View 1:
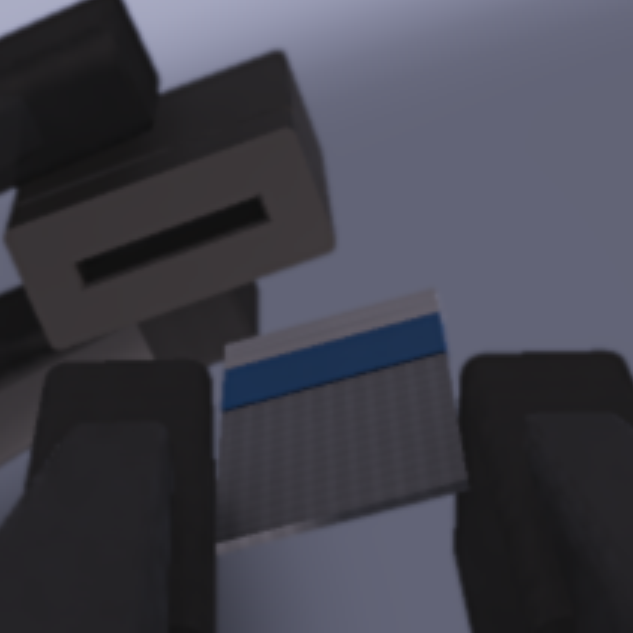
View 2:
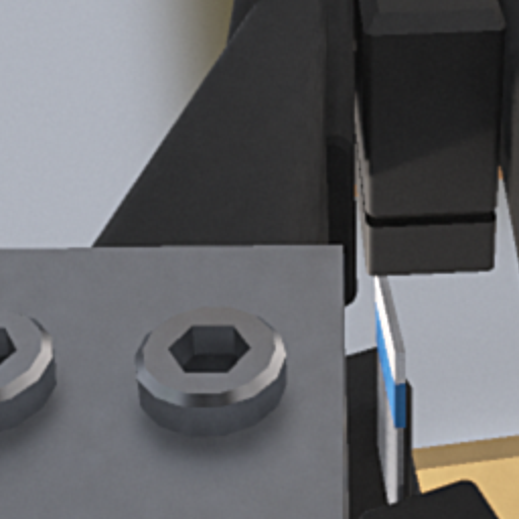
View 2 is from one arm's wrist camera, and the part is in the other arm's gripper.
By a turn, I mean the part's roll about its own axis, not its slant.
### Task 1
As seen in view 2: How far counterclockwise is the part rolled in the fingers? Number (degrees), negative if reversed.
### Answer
-16

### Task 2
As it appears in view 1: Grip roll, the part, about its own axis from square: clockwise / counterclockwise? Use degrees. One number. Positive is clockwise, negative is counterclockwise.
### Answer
-16

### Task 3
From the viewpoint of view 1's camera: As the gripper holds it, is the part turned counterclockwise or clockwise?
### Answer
counterclockwise

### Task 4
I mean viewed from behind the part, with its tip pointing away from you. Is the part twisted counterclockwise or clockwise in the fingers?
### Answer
counterclockwise
